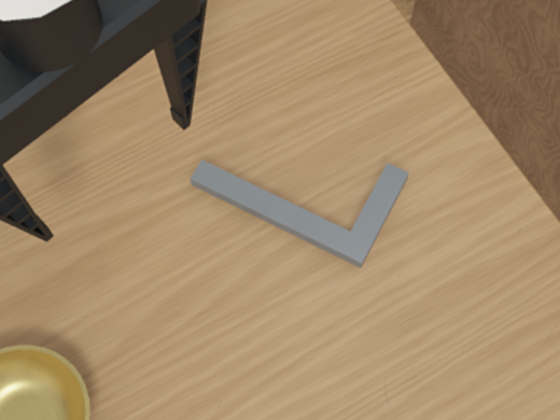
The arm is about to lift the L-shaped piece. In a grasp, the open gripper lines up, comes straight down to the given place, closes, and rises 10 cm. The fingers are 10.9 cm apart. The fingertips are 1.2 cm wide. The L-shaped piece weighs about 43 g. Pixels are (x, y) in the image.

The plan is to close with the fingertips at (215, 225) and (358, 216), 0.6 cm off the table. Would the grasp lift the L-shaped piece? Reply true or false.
false
